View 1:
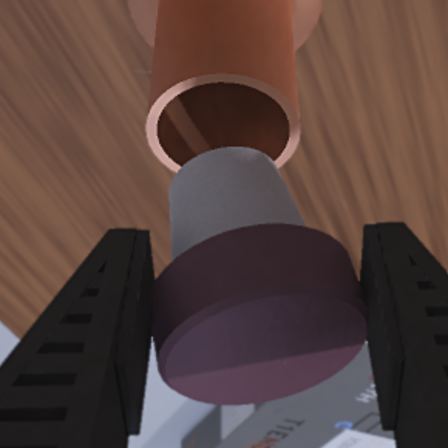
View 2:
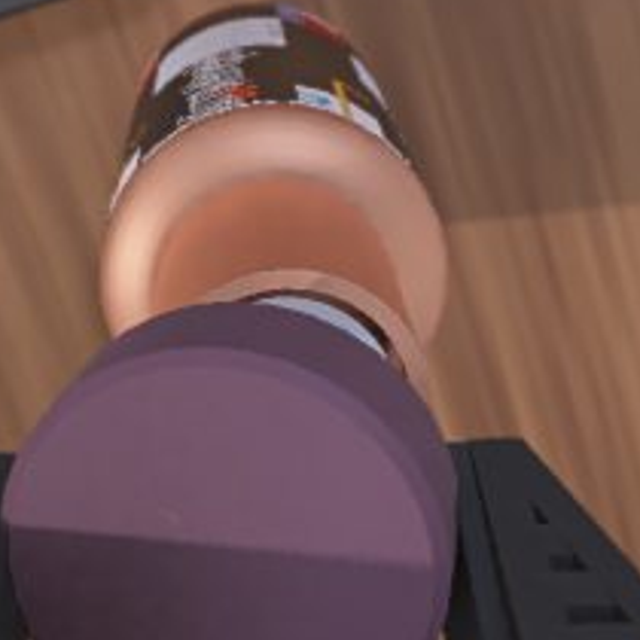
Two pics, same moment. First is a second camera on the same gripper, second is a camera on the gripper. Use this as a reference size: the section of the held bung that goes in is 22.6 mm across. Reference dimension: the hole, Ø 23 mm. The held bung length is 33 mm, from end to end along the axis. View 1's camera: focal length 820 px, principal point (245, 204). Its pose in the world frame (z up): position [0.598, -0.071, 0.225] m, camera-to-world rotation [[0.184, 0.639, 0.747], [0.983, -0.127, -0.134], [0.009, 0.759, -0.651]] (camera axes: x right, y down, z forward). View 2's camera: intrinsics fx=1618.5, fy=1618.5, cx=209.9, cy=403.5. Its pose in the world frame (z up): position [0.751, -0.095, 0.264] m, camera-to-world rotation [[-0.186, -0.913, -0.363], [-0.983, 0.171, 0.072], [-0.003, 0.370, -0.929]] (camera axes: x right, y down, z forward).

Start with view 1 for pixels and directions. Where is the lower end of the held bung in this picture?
(224, 186)

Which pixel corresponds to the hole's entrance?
(223, 133)

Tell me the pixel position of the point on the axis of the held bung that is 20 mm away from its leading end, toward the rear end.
(249, 282)

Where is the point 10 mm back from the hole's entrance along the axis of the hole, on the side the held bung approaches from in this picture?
(222, 175)

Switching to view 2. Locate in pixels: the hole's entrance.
(287, 406)

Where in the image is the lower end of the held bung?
(290, 401)

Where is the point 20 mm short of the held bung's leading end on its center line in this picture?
(249, 494)

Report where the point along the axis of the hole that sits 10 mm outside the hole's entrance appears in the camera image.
(292, 449)

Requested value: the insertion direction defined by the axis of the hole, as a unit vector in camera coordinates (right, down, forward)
[0.00, -0.37, 0.93]

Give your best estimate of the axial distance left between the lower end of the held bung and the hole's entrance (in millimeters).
9

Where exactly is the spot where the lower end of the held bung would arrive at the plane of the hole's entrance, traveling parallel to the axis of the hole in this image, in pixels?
(286, 365)

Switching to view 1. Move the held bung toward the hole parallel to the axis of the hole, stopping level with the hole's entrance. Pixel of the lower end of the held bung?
(225, 149)

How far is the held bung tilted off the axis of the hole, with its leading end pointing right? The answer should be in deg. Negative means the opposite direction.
-11

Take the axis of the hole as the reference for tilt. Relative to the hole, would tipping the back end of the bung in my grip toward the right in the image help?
No

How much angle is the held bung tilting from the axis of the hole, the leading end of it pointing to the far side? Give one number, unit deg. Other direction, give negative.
0

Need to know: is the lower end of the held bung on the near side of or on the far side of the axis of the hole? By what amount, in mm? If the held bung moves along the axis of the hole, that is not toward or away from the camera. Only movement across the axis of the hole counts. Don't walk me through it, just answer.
4 mm to the far side

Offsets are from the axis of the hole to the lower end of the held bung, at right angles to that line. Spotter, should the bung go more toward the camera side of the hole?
Yes
